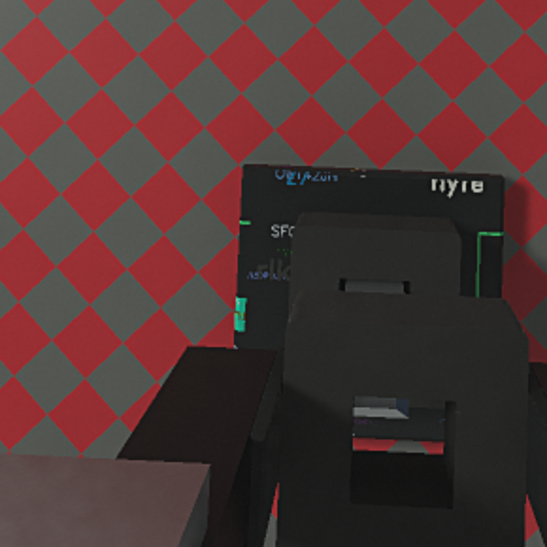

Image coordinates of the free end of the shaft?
(373, 383)
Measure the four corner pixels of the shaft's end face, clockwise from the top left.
(350, 358), (397, 360), (396, 409), (349, 406)
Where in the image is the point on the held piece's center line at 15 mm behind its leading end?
(402, 445)
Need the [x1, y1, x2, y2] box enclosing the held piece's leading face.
[286, 288, 510, 523]
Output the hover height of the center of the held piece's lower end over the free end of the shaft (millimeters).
1 mm
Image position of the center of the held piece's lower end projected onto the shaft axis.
(373, 386)
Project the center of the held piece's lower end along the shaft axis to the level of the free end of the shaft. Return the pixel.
(399, 401)
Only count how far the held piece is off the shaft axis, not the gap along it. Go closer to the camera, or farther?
Closer.
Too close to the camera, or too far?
Too far.
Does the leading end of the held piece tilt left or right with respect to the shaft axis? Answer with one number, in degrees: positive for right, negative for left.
0
